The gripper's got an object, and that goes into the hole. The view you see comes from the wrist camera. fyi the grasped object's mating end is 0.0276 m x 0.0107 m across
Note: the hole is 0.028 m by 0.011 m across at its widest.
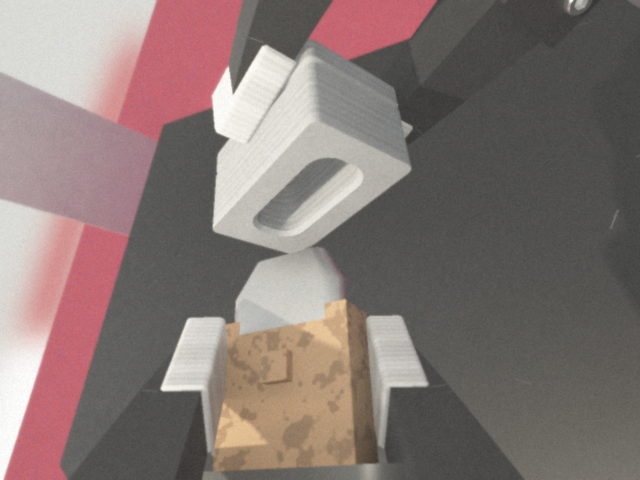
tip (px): [293, 260]
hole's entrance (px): [304, 201]
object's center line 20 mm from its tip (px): [293, 345]
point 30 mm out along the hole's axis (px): [311, 336]
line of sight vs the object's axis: 64 degrees
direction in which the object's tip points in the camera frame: [-0.02, -0.88, 0.47]
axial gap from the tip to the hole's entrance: 7.1 mm
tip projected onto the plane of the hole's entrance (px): [292, 234]
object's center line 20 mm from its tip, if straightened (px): [296, 344]

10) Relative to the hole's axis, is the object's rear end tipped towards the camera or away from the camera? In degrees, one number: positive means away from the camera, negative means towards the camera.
2

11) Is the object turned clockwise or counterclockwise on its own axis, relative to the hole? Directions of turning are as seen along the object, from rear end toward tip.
clockwise

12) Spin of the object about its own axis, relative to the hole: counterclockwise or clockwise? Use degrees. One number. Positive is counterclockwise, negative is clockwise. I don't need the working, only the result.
-26

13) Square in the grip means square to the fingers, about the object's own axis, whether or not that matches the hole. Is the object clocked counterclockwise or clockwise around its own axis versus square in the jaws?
counterclockwise

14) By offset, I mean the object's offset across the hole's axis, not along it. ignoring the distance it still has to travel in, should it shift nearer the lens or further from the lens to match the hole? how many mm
nearer the lens, 13.0 mm

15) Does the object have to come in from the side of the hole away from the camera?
Yes

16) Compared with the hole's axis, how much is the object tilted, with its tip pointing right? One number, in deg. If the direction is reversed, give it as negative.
2

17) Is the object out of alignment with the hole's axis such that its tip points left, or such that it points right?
right
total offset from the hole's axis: 13.4 mm
